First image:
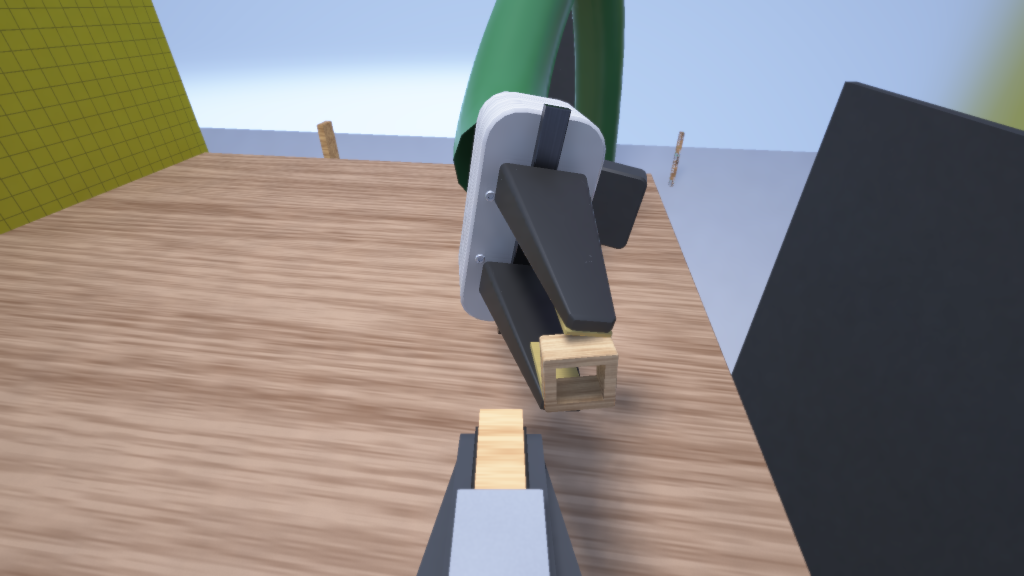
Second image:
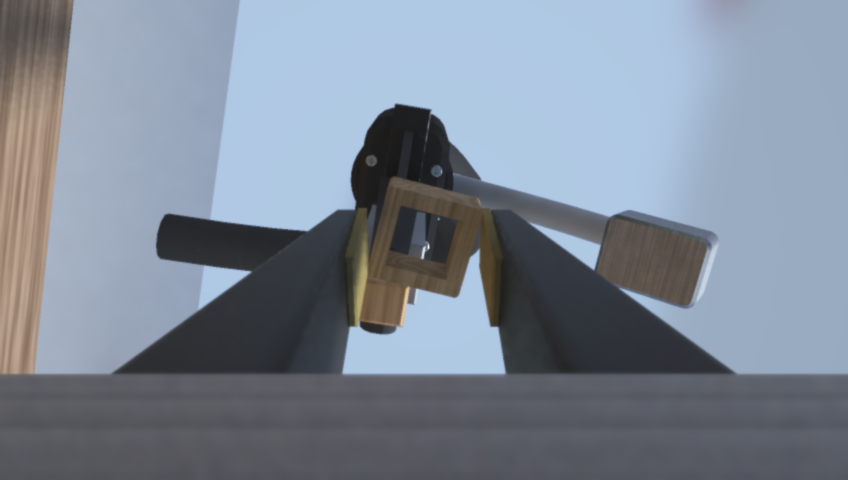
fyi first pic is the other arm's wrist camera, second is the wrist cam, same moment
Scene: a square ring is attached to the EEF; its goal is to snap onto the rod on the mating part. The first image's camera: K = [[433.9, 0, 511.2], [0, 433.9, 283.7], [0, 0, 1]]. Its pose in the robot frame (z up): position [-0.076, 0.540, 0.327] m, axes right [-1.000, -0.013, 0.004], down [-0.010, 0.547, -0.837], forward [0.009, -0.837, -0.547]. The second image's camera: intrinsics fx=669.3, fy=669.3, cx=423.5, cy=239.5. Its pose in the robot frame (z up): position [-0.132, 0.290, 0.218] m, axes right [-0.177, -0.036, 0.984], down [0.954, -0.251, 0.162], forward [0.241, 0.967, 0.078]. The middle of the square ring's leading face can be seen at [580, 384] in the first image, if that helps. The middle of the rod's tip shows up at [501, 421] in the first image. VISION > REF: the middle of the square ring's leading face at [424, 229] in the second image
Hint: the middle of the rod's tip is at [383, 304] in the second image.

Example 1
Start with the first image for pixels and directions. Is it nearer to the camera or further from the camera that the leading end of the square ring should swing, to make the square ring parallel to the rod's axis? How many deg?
Further, 0.2°
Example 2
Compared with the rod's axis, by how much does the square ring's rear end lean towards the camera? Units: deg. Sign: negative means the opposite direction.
-0.2
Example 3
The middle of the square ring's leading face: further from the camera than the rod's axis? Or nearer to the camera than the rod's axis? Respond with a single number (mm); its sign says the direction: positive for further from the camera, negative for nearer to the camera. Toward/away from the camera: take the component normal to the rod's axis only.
-4.0
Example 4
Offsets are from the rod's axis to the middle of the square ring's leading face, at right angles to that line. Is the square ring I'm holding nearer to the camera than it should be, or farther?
It's nearer than it should be.
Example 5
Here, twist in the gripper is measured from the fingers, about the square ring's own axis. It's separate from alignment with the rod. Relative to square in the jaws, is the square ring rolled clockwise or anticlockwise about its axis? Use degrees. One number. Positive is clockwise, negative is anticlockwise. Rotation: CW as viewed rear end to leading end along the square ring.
14.6
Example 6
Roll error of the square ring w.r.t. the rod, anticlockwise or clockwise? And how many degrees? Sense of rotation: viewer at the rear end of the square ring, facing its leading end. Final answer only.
Clockwise, 5.3°
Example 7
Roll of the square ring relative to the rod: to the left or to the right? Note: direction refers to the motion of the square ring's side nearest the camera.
Left
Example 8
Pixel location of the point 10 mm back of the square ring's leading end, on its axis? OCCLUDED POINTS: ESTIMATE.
[575, 362]
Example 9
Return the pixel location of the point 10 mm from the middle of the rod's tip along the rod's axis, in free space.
[501, 396]
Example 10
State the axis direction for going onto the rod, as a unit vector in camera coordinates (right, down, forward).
[0.01, 0.52, -0.85]
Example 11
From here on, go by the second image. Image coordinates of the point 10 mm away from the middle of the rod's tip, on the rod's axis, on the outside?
[381, 319]
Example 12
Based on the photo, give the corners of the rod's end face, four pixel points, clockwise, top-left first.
[367, 283], [406, 289], [400, 325], [361, 319]
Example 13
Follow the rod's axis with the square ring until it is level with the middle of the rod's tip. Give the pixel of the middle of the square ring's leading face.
[424, 221]
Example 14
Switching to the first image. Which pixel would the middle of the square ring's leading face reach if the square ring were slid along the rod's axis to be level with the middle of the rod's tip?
[584, 404]
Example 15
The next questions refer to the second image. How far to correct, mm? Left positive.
8.4 mm
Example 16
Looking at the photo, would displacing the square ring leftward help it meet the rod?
Yes
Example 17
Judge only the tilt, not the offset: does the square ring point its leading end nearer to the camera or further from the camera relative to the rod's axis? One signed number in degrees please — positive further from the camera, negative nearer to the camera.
-1.4
